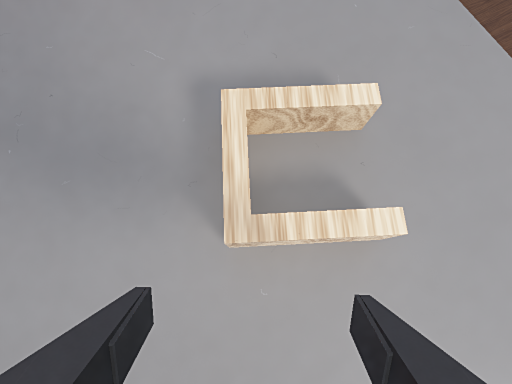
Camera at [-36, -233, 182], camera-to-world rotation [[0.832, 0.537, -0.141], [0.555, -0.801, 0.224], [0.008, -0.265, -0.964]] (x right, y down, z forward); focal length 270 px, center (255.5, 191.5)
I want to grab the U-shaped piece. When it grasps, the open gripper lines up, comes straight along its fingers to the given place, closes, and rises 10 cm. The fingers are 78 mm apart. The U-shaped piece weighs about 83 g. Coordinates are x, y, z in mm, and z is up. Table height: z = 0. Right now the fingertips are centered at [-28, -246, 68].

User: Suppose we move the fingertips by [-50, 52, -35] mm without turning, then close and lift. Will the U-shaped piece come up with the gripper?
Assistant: Yes.
